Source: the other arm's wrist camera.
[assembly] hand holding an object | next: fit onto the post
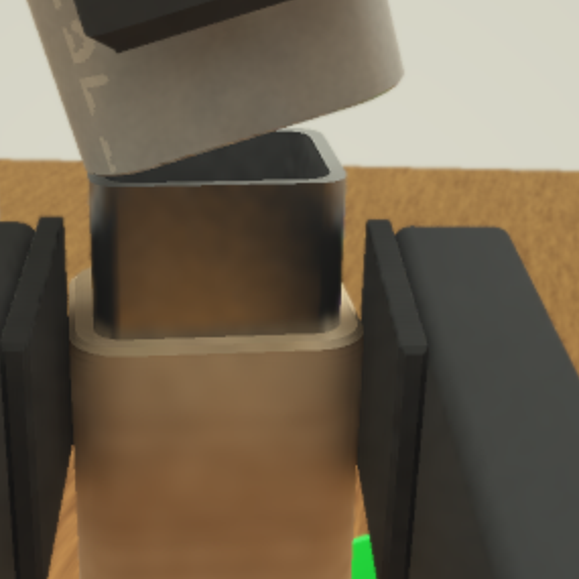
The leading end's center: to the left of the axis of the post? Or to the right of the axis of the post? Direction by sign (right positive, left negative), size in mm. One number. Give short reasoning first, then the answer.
Leading end at (236, 102), post at (212, 155)
Gap along the axis ≈ 4.7 mm
Pushed straight on, it lands at (235, 154)
Its miss has a component of 23.7 px right
Scale that way ≈ 11.32 px/mm
Offset = 23.7 / 11.32 = 2.1 mm
Answer: 2.1
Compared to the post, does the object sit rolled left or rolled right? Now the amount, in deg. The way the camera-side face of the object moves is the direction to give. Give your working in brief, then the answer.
Across its leading end, its midline runs from (84, 149) to (388, 55)
Matched to the post, that would run from (84, 149) to (388, 55)
So it's rolled about 0°
Answer: 0 deg
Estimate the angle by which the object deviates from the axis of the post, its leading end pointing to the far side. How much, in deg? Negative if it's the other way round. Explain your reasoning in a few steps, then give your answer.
If it were straight, the object would be seen about 76° from end-on
It's seen about 74° from end-on
Its tail end leans 76 - 74 = 2° to the near side, so its leading end points to the far side
Answer: 2
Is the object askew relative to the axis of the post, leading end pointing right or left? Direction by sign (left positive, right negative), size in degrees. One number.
-16
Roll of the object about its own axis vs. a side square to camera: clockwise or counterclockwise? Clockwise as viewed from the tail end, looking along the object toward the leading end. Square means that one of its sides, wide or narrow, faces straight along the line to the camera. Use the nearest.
Counterclockwise
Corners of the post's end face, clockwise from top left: (86, 131), (319, 127), (351, 182), (88, 187)
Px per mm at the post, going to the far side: 3.2
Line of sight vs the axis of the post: 74 deg
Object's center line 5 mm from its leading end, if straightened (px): (236, 44)
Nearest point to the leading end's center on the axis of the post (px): (212, 102)
